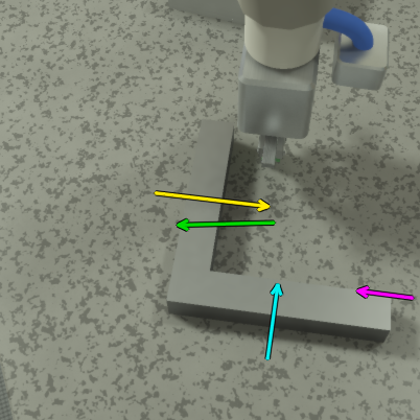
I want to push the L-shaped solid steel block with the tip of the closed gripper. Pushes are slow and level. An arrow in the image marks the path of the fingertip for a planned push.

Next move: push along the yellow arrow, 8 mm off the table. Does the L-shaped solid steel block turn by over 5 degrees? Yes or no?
Yes
